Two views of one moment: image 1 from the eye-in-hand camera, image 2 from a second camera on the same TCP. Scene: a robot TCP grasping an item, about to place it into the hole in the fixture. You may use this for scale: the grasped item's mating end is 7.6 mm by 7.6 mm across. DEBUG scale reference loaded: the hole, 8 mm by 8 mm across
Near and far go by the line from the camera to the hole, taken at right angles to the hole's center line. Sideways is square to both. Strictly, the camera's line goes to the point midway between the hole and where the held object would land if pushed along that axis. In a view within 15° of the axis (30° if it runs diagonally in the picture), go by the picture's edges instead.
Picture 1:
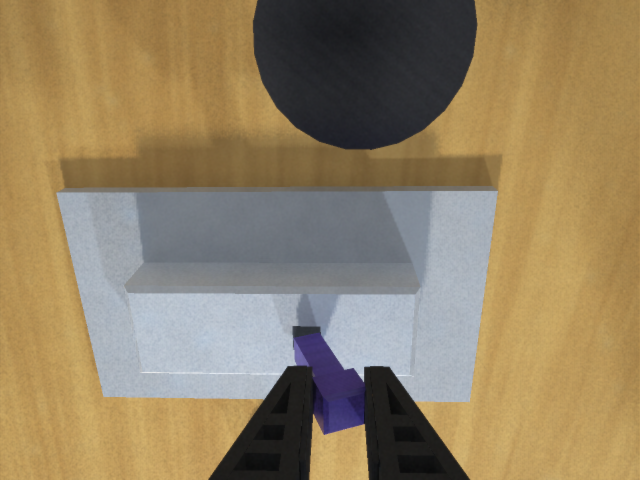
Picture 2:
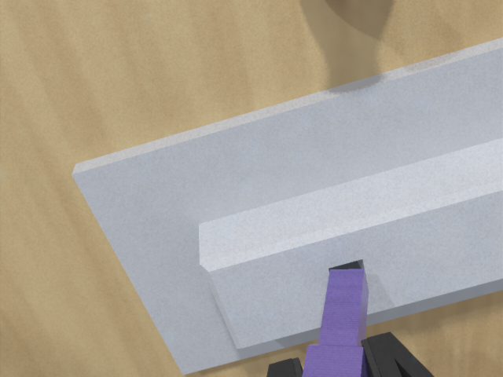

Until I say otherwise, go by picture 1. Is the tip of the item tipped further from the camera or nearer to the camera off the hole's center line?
further

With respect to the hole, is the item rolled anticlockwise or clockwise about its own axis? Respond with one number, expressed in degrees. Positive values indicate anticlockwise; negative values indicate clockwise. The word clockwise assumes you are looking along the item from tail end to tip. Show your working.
Across its tip, its midline runs from (294, 349) to (319, 344)
Matched to the hole, that would run from (294, 349) to (319, 344)
So it's rolled about 0°
Final answer: 0

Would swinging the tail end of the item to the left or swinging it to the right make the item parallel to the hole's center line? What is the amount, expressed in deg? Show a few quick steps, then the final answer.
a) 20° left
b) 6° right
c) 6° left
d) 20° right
Tip at (307, 346)
20 mm back along its center line: (332, 388)
If it were straight, that would be at (302, 395)
The difference has a component of 28.8 px to the right
At about 4.11 px/mm, that's 28.8 / 4.11 = 7.0 mm
Its tail end leans asin(7.0 / 20) = 20° that way, so its tip points to the left
Final answer: a

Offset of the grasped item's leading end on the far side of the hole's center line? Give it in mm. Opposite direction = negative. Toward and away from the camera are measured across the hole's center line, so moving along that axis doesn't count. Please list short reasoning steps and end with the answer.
Picture 1: tip at (307, 346), hole at (306, 338)
Picture 2: tip at (349, 280), hole at (348, 276)
Let g be the gap along the axis, d the offset away from picture 1's camera, and s the offset to the right in picture 1
s ≈ 0.3 mm
In picture 1 it looks 2.4 mm out along the axis: 0.56 g + 0.83 d = 2.4
In picture 2 it looks 1.0 mm out along the axis: 0.7 g - 0.69 d - 0.15 s = 1.0
Solving: g = 2.6 mm, d = 1.1 mm
Final answer: +1.1
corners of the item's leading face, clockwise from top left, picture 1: (293, 337), (319, 332), (320, 355), (294, 361)
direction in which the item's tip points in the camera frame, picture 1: [-0.32, -0.31, 0.89]
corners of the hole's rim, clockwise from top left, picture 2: (328, 268), (362, 259), (367, 283), (334, 292)
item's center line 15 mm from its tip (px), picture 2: (342, 336)
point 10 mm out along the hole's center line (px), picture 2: (360, 307)
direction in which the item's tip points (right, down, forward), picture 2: [0.23, -0.64, 0.73]
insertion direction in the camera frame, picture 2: [-0.10, -0.54, 0.83]
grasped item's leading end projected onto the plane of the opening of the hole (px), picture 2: (346, 272)
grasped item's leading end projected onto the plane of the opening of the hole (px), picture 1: (307, 341)

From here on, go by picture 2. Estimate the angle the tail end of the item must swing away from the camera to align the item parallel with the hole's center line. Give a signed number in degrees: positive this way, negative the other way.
-1
